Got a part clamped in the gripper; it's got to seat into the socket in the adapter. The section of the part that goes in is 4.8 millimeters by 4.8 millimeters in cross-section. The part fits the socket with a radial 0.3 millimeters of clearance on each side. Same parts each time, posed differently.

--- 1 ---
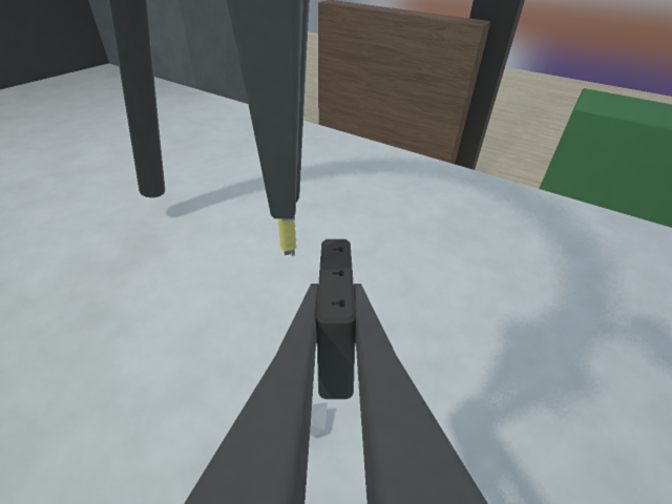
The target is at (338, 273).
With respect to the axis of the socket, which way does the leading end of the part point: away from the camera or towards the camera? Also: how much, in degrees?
Away, 9°
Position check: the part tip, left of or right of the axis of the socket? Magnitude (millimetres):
Left, 23 mm
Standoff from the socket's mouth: 7 mm

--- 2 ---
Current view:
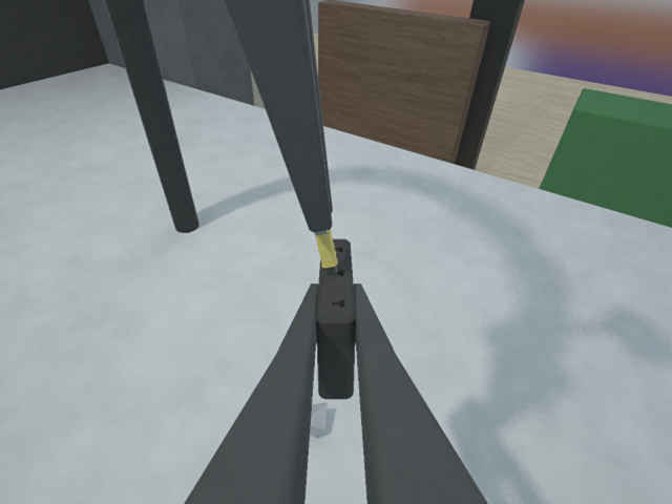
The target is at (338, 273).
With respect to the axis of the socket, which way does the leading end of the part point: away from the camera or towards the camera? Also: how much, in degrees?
Towards, 1°
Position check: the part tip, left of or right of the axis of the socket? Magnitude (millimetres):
Left, 3 mm
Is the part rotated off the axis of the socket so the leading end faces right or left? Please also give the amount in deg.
Right, 11°
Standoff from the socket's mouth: 1 mm

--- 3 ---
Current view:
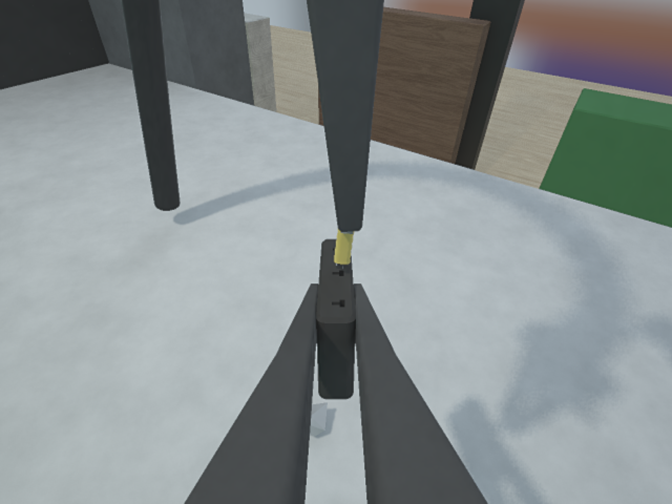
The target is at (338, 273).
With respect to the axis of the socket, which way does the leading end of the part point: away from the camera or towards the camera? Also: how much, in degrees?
Away, 5°
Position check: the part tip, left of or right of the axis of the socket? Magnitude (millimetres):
Right, 1 mm
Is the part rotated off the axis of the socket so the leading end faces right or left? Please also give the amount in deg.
Left, 6°
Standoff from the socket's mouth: 2 mm

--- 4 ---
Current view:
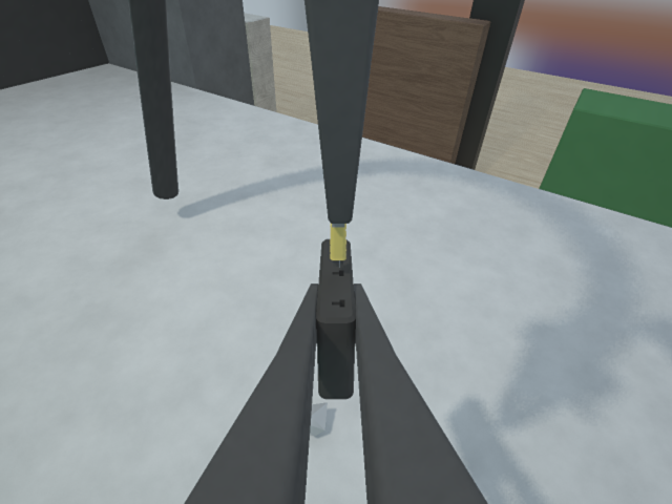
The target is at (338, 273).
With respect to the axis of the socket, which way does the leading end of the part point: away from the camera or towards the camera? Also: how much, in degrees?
0°
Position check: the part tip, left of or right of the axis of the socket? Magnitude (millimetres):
0 mm
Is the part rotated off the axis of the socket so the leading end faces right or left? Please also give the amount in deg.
0°
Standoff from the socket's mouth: 4 mm

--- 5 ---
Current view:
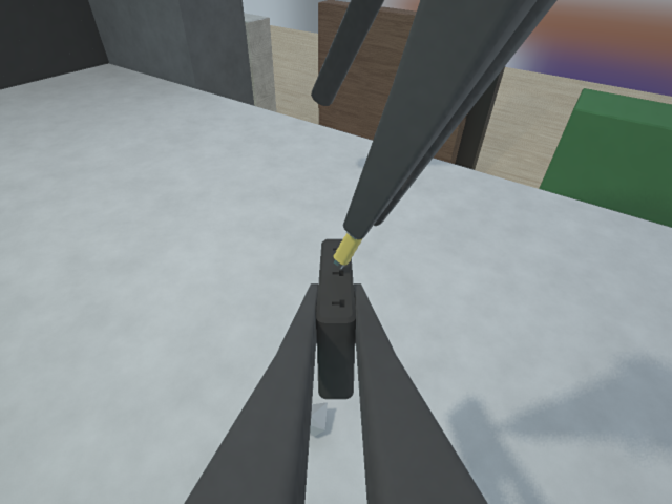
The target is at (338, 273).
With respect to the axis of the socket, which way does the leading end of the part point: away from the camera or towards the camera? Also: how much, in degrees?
Away, 14°
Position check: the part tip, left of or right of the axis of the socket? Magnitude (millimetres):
0 mm
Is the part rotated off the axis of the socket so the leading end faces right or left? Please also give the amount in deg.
Left, 22°
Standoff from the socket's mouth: 3 mm

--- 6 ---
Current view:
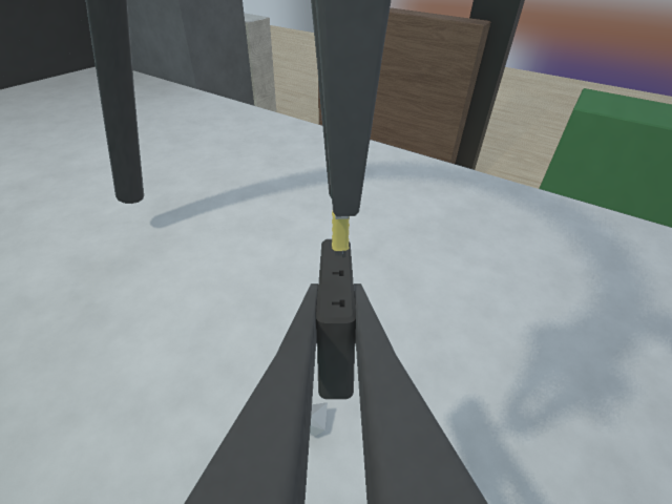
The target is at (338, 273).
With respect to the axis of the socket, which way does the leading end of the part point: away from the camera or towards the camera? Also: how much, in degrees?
Away, 8°
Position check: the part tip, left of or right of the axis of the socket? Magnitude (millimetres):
Right, 1 mm
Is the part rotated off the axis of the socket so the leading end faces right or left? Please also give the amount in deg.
0°
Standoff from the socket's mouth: 12 mm

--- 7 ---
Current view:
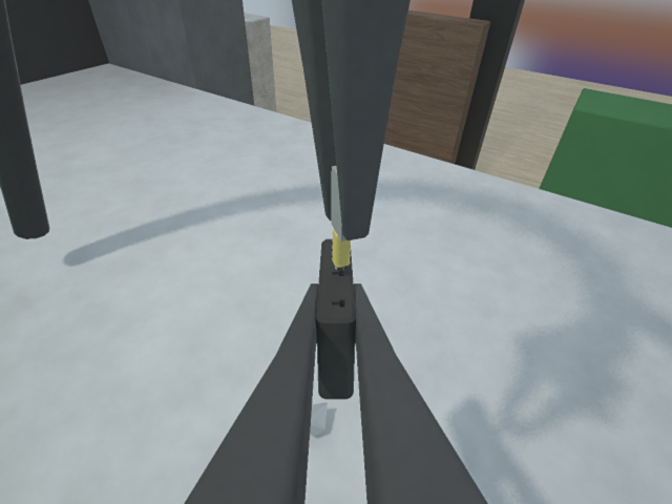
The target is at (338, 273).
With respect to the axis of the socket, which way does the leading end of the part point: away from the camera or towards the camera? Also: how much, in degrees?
Away, 14°
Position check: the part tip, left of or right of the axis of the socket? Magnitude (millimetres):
Right, 1 mm
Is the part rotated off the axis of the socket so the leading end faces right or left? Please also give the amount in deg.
Left, 1°
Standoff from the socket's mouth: 3 mm

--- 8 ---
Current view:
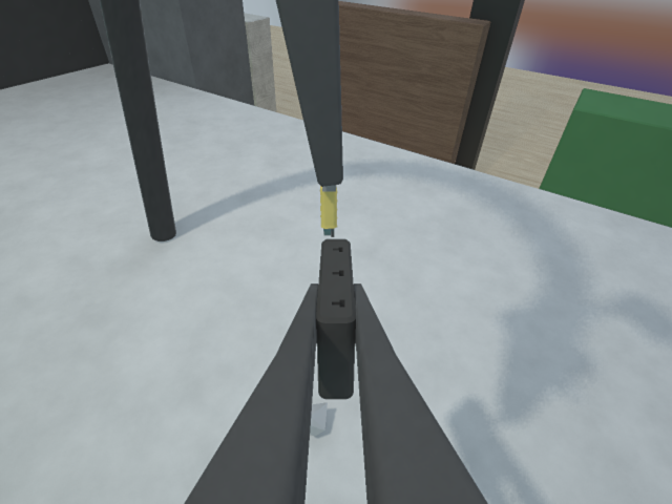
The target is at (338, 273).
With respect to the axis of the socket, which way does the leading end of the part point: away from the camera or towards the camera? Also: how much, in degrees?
0°
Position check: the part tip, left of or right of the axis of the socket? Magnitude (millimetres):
Left, 4 mm
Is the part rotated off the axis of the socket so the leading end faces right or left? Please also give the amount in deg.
0°
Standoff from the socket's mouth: 20 mm
